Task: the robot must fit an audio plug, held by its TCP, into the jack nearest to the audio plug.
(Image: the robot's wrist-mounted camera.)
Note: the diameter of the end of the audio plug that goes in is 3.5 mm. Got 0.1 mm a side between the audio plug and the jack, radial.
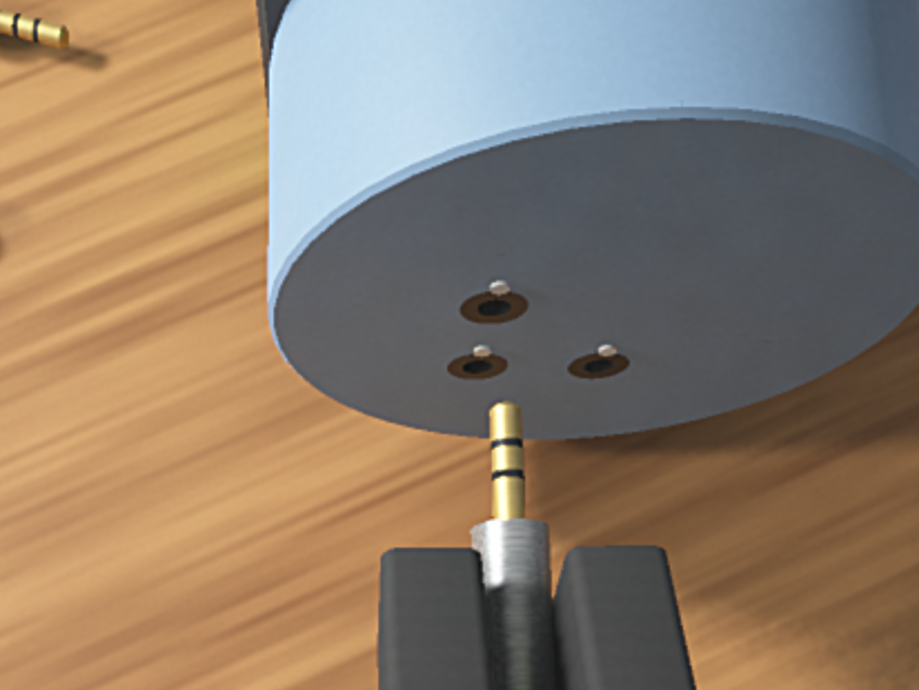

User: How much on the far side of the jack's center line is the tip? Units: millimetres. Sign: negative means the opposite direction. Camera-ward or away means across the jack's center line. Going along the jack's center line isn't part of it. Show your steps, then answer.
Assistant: Tip at (505, 406), jack at (493, 307)
Gap along the axis ≈ 9.8 mm
Pushed straight in, it lands at (502, 324)
Its miss has a component of 16.8 px away from the camera
Scale that way ≈ 4.26 px/mm
Offset = 16.8 / 4.26 = 3.9 mm
Answer: 3.9
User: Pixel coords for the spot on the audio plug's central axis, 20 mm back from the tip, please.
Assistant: (512, 583)
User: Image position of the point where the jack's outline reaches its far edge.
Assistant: (494, 315)
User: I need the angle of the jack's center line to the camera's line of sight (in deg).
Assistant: 63°
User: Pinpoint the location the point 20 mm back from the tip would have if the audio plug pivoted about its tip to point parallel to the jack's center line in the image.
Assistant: (513, 581)
